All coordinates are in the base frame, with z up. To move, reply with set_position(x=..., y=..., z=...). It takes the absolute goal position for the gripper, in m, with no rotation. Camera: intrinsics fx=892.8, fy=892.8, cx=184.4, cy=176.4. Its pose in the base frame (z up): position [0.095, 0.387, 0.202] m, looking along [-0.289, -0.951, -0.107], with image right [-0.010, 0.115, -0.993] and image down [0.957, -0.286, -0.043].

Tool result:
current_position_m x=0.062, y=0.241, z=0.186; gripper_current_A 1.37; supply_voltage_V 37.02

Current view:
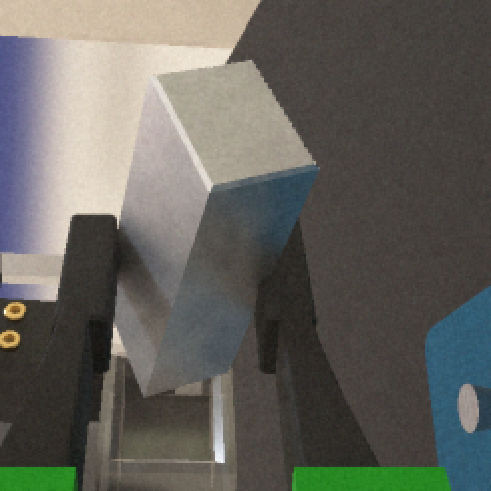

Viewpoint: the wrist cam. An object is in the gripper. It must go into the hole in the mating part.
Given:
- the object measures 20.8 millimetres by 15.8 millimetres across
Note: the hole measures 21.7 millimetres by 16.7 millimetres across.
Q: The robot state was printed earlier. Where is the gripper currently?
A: x=0.062, y=0.241, z=0.186
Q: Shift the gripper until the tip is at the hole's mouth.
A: set_position(x=0.074, y=0.235, z=0.185)
